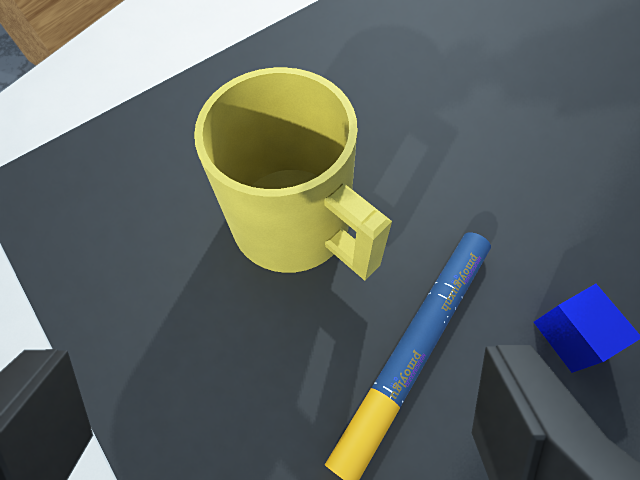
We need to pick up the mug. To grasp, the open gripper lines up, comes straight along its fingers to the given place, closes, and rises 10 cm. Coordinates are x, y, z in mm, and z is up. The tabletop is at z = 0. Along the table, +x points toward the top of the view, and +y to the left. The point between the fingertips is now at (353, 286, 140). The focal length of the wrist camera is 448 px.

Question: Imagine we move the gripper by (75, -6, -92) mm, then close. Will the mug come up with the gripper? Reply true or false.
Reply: true

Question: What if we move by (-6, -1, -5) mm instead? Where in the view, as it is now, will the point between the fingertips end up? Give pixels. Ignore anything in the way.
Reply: (284, 425)

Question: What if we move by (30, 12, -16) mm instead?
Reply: (244, 281)

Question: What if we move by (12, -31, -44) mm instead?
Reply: (396, 368)

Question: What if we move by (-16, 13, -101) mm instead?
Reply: (269, 469)

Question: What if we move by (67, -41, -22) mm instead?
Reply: (425, 175)

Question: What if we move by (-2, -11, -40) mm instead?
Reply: (333, 418)

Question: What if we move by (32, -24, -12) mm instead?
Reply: (381, 267)
